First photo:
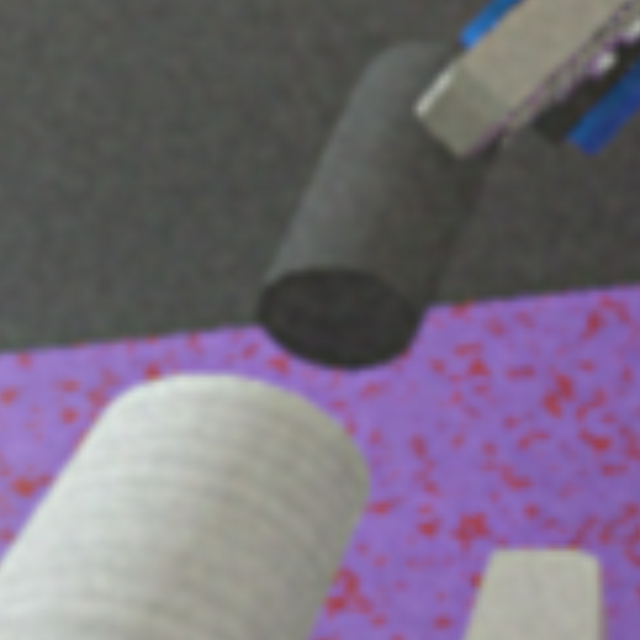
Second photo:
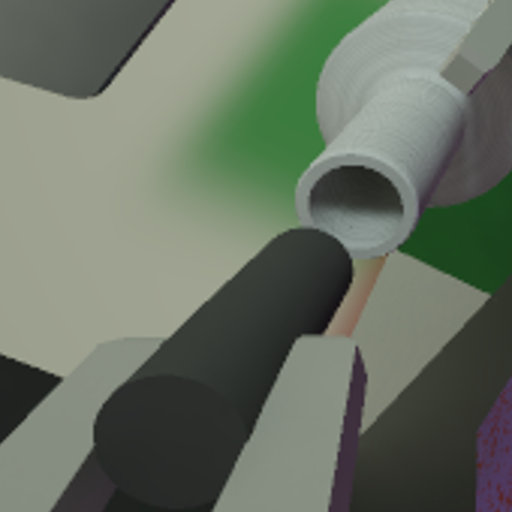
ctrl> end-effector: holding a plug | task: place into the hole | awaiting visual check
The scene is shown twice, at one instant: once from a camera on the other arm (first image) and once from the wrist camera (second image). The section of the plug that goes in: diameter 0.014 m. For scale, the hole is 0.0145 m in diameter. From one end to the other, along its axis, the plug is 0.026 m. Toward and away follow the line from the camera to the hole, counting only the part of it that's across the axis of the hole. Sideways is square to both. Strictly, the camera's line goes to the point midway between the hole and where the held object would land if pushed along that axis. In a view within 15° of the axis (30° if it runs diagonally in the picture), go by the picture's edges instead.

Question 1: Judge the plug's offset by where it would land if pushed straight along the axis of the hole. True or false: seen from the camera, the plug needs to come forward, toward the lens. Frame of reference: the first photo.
False
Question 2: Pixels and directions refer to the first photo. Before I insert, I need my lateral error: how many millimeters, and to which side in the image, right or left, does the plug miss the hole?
1.6 mm, right
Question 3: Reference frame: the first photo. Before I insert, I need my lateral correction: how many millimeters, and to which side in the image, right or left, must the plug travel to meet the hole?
1.6 mm, left
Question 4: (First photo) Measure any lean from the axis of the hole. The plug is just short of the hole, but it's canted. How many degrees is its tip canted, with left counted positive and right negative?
-3°
